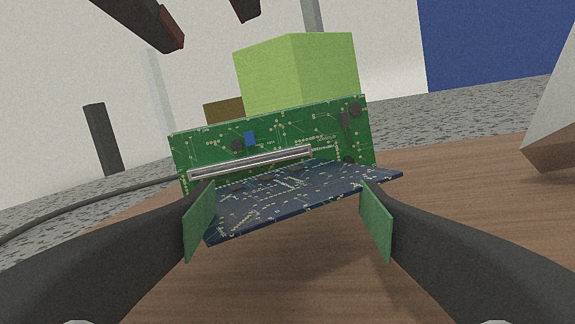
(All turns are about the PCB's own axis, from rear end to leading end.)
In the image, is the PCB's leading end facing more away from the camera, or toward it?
away
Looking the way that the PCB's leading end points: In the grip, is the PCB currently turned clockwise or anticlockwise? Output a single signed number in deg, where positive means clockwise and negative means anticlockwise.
-13
